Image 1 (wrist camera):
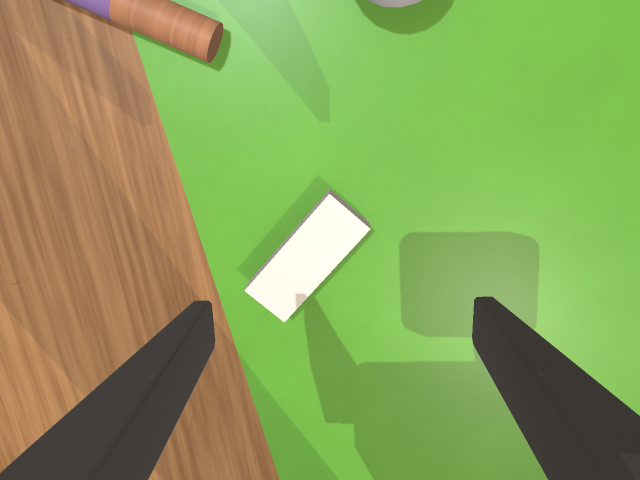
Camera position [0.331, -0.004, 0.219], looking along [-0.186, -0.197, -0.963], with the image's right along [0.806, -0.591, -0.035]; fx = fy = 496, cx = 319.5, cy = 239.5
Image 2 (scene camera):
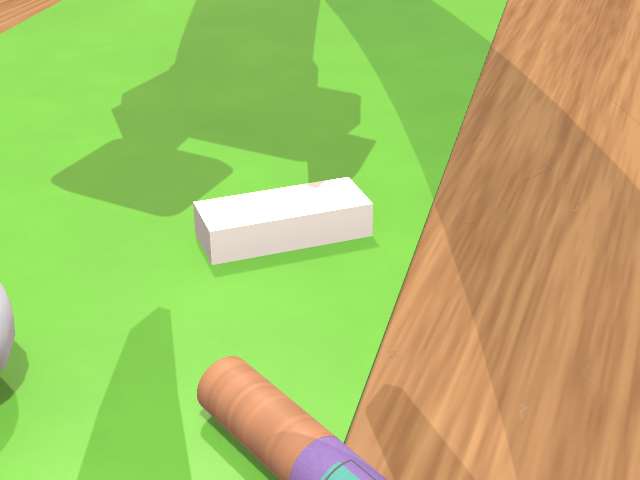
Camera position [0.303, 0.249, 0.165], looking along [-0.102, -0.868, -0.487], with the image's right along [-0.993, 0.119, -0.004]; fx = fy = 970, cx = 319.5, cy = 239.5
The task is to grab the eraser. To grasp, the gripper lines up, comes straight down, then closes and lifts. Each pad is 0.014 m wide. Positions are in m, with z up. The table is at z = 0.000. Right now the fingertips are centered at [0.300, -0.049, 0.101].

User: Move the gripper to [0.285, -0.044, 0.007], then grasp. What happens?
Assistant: It's held firmly, and lifts cleanly.

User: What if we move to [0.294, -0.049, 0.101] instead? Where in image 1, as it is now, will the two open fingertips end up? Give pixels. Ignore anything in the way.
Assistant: [196, 334] and [453, 331]

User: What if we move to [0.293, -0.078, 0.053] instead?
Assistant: [280, 334] and [464, 332]

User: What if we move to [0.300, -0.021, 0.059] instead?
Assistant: [189, 203] and [393, 199]
